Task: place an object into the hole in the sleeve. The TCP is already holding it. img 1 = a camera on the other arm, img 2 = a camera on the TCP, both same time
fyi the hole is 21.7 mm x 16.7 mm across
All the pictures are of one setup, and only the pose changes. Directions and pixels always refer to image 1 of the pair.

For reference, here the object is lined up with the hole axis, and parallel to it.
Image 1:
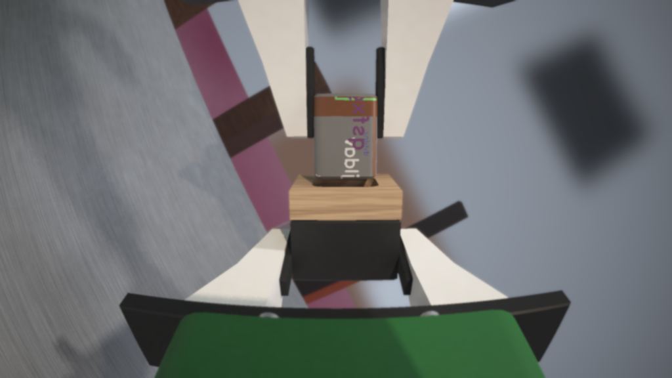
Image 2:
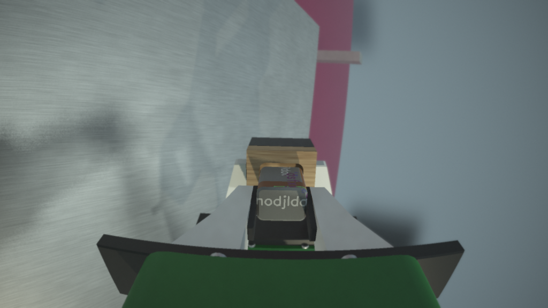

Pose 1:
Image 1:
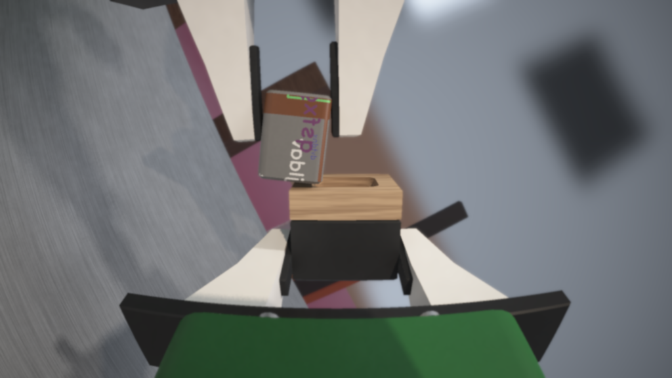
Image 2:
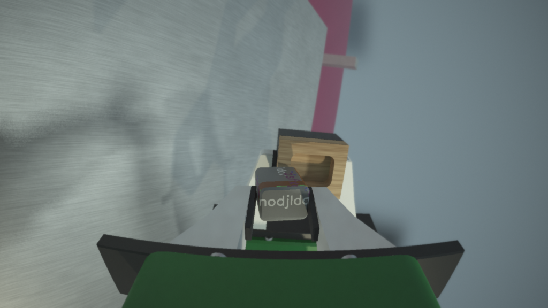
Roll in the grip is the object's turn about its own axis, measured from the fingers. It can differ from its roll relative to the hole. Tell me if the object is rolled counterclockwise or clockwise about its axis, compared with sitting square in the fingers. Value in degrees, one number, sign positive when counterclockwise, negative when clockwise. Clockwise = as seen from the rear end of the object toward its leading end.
0

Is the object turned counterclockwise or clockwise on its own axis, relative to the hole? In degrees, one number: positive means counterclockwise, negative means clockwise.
4

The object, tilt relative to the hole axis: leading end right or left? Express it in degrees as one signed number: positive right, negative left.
-7

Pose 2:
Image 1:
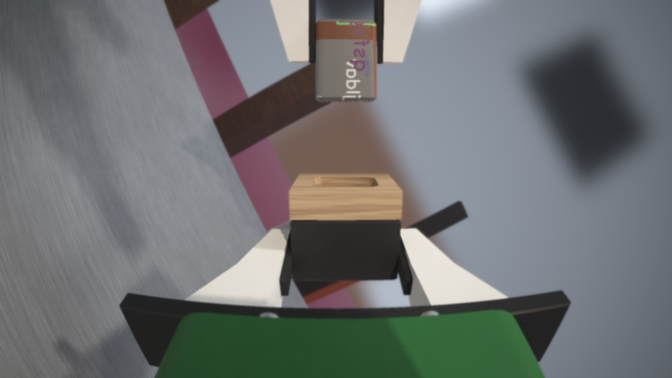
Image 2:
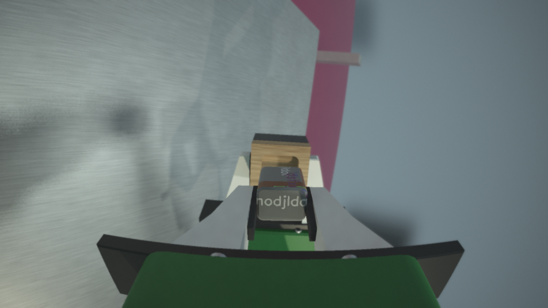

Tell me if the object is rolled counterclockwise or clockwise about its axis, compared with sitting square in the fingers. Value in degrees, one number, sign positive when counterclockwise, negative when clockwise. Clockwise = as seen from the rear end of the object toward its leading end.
0

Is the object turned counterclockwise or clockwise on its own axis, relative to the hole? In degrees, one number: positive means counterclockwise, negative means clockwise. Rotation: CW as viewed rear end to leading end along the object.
2

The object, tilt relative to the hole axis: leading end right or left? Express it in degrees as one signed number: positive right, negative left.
0

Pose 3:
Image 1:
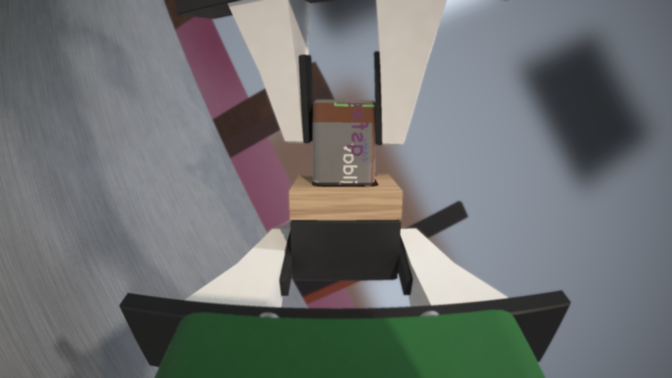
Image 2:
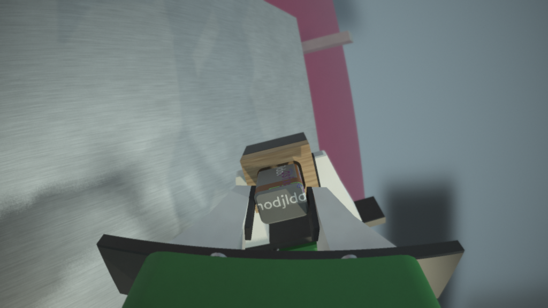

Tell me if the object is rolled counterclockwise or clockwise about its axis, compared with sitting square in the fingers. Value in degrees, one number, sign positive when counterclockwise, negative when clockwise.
16

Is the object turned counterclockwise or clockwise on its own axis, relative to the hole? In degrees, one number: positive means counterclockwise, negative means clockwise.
0

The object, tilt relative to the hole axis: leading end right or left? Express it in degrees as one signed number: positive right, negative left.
-1
